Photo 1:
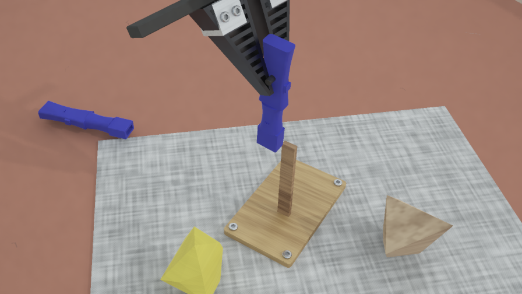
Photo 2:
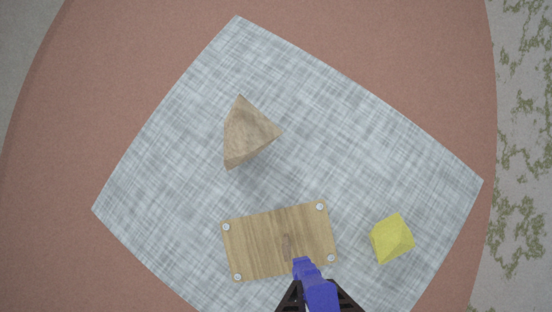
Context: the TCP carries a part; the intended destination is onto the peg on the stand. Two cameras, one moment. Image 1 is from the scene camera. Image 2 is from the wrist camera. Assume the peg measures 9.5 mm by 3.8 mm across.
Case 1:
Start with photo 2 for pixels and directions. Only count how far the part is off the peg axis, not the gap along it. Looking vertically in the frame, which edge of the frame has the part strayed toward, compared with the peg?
The bottom edge
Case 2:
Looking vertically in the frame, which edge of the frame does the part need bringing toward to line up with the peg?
The top edge
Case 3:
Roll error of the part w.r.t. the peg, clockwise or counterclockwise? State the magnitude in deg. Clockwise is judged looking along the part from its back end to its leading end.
clockwise, 2°
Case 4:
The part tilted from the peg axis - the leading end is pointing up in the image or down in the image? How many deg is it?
down, 5°
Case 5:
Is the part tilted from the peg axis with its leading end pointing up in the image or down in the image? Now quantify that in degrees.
down, 5°
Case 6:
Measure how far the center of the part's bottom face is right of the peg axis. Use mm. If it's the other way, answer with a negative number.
+9.0
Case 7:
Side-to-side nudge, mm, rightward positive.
-9.0 mm
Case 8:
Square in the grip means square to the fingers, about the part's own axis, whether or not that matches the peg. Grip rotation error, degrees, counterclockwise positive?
+10°
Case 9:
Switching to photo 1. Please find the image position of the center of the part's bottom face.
[269, 143]
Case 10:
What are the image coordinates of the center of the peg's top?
[289, 144]
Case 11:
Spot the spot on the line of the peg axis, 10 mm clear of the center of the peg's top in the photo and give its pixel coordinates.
[290, 133]
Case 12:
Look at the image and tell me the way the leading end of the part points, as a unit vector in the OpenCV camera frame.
[-0.05, 0.67, 0.74]
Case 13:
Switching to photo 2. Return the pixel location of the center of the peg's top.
[286, 253]
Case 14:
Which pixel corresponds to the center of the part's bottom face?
[301, 269]
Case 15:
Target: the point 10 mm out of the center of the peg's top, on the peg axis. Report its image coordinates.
[285, 257]
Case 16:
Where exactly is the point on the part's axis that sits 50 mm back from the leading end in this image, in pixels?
[312, 288]
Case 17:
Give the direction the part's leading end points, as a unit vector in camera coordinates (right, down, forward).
[0.01, 0.25, 0.97]
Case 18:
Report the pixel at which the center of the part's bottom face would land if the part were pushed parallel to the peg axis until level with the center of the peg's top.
[301, 268]
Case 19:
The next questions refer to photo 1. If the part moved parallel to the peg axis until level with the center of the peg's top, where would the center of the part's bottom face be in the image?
[269, 144]
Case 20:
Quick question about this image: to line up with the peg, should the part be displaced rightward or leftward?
It should be displaced rightward.
